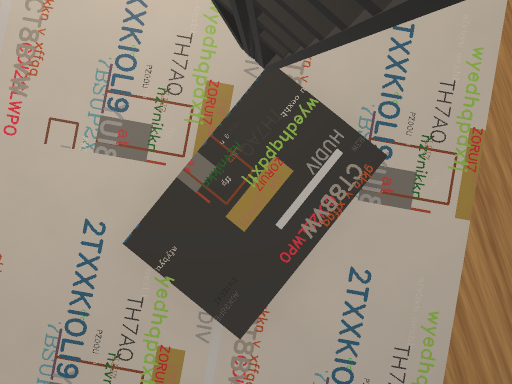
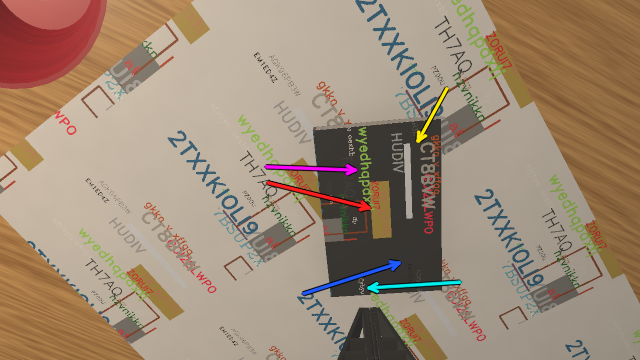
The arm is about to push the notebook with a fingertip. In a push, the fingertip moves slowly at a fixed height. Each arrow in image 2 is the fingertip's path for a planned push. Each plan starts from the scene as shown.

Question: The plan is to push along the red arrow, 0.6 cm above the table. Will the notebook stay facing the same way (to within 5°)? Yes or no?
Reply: Yes

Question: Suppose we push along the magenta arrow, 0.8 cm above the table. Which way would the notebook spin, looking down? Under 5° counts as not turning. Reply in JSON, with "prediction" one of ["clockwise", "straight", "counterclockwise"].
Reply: {"prediction": "clockwise"}

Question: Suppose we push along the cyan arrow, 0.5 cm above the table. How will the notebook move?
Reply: It slides, and turns clockwise by about 30° (seen from above).
